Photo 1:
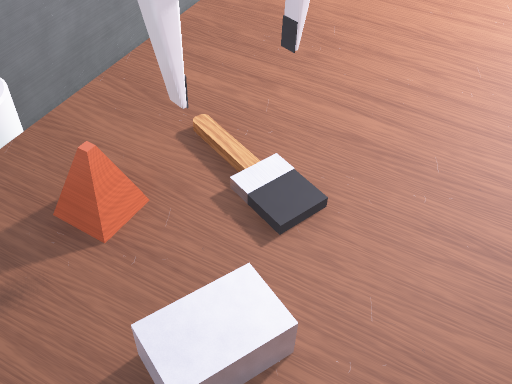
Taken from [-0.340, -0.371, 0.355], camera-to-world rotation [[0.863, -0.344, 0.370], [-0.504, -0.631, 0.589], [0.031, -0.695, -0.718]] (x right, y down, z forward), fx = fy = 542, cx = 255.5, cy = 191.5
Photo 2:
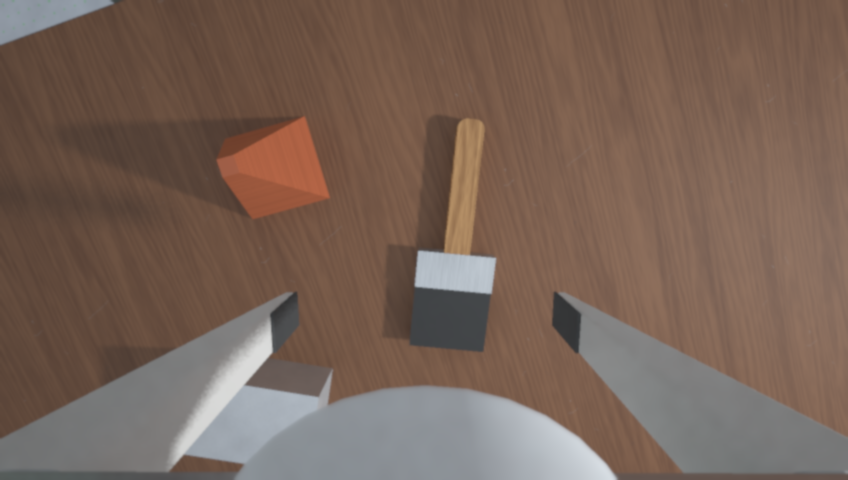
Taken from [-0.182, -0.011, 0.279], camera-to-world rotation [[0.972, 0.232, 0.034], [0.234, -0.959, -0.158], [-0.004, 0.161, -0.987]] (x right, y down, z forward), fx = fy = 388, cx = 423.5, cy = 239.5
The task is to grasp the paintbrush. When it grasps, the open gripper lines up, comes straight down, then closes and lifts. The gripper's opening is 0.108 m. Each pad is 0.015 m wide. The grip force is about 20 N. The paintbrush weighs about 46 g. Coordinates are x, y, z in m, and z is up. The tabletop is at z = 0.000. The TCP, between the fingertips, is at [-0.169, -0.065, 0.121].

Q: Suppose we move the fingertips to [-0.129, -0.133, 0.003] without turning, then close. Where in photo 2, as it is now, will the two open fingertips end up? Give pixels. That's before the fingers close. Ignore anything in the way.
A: [385, 351] and [527, 351]

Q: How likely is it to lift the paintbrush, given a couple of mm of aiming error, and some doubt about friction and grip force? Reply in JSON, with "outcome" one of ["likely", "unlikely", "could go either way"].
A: {"outcome": "unlikely"}

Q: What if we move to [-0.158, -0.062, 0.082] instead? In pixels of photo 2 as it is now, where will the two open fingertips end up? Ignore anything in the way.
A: [345, 282] and [550, 282]

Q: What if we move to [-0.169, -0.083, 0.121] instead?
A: [291, 347] and [540, 347]

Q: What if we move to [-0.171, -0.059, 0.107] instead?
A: [307, 284] and [542, 284]

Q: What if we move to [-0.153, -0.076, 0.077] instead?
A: [351, 305] and [549, 305]
